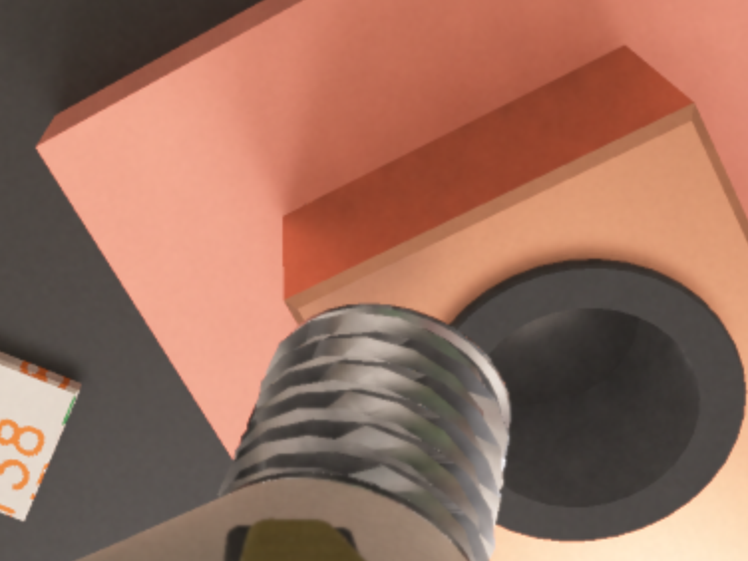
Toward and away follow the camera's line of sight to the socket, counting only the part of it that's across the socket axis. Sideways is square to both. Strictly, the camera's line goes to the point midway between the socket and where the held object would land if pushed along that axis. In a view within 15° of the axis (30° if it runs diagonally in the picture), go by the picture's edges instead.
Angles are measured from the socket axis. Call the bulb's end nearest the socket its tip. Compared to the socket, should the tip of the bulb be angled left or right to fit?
Left.
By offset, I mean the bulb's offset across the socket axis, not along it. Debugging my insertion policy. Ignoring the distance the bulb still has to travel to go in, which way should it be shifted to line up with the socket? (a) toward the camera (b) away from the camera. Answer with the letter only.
b
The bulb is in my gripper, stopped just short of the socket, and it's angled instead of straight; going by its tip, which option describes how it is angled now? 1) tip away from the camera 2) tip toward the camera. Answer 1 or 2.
2
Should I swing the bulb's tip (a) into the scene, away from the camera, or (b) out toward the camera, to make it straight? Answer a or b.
a
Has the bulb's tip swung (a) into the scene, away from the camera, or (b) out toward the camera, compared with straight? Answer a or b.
b
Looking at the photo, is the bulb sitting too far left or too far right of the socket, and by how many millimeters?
Too far left, 20 mm
